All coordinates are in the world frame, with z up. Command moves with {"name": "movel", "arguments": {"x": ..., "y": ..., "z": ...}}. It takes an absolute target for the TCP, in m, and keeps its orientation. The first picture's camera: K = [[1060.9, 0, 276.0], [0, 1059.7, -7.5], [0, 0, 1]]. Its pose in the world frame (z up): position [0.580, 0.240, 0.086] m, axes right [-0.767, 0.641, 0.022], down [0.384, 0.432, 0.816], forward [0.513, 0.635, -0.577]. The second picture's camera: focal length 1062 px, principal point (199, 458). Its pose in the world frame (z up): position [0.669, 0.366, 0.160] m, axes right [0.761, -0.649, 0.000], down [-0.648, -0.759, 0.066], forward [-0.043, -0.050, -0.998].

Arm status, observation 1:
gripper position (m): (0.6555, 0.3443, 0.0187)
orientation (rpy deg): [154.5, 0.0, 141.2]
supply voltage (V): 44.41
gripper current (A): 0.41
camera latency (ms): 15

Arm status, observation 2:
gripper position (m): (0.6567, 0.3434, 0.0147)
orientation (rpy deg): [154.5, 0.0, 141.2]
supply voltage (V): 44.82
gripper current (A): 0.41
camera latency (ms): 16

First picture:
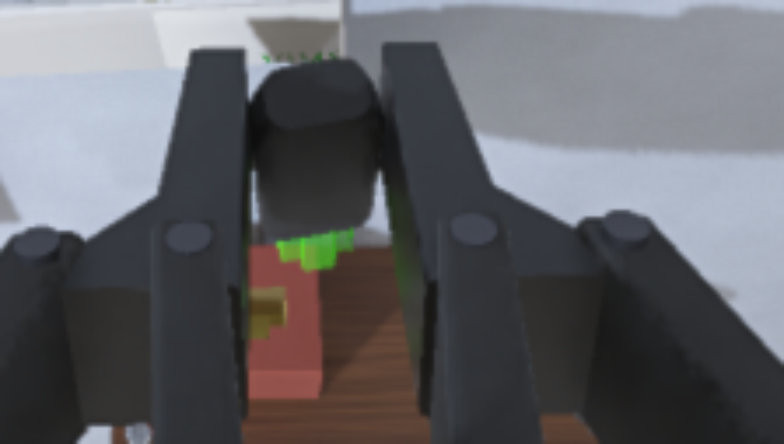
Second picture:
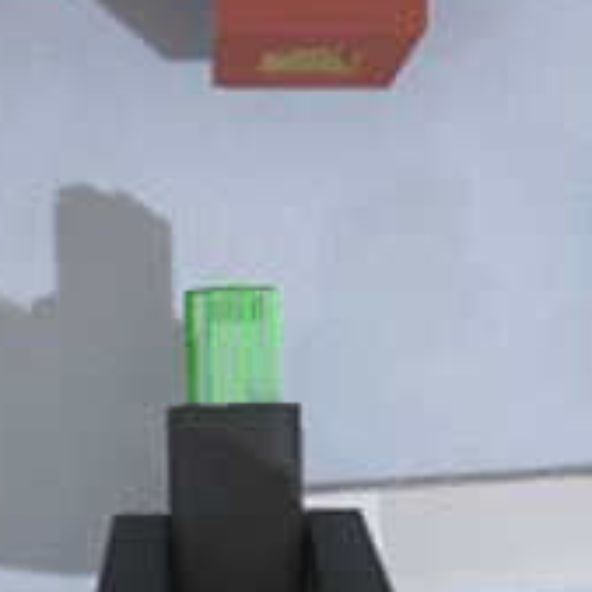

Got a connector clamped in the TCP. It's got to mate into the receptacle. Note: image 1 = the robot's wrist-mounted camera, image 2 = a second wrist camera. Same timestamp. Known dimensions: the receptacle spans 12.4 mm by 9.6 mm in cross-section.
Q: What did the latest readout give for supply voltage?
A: 44.82 V
